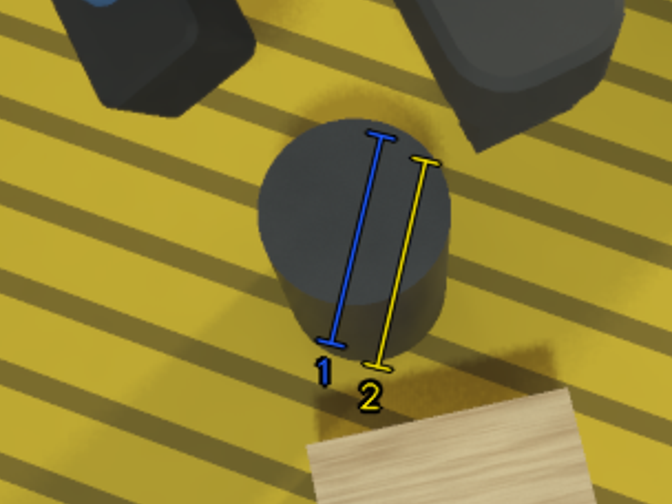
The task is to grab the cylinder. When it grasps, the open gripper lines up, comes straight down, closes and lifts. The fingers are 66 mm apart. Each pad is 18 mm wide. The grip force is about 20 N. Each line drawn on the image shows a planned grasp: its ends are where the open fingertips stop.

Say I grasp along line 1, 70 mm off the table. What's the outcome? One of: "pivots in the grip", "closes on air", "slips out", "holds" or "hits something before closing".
holds
